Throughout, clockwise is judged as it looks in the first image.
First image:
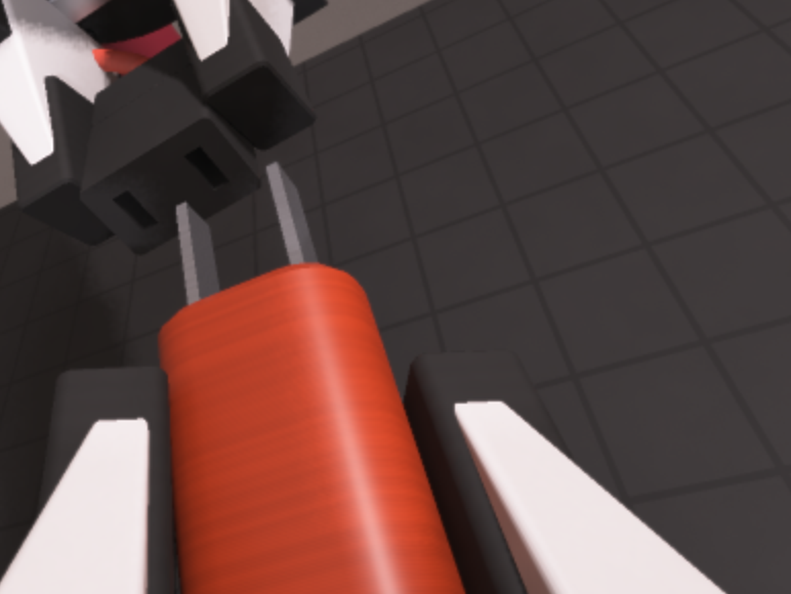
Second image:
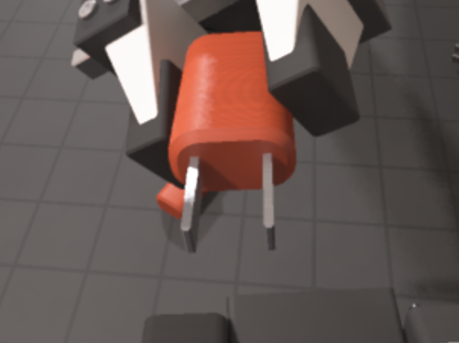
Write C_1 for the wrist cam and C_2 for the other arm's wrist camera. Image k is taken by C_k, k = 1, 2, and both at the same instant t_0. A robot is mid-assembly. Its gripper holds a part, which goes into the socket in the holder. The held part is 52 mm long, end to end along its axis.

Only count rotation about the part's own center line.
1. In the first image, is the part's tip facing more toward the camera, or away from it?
away

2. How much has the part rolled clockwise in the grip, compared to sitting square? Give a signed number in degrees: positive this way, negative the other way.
-28.4

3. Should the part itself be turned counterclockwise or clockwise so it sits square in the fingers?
clockwise
